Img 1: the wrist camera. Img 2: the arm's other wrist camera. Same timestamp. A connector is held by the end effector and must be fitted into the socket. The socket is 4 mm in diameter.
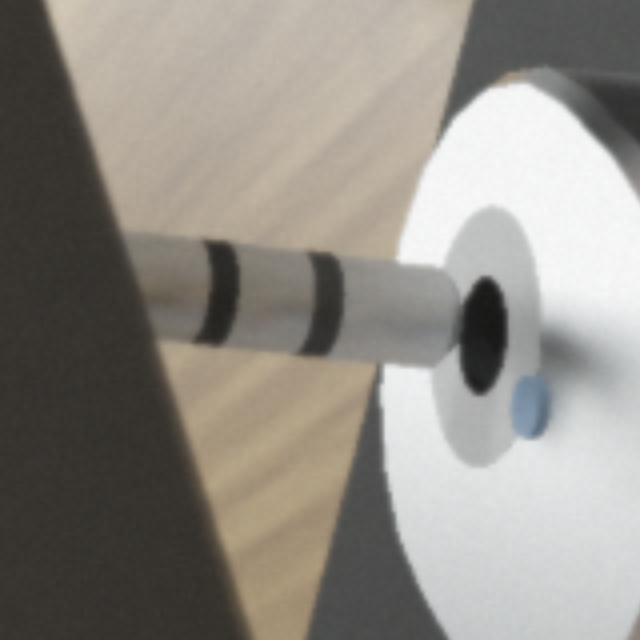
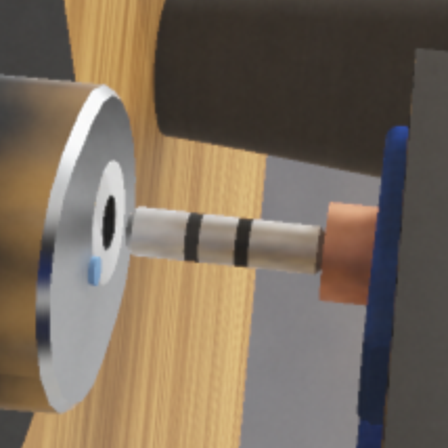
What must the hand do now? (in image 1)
It's lined up and straight, so slide it straight in.
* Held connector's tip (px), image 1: (447, 319)
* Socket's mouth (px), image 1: (483, 336)
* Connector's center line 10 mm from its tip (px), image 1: (153, 286)
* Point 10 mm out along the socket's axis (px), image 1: (189, 310)
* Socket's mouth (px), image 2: (108, 222)
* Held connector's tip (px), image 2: (129, 230)
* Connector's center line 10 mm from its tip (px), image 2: (269, 245)
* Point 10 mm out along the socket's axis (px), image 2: (249, 235)
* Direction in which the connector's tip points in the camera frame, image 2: [-0.99, -0.11, -0.07]
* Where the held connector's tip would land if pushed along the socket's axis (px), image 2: (109, 228)
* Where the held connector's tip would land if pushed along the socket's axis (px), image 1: (488, 322)

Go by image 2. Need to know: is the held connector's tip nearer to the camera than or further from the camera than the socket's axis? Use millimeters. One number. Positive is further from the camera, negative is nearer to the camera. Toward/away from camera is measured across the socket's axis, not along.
0
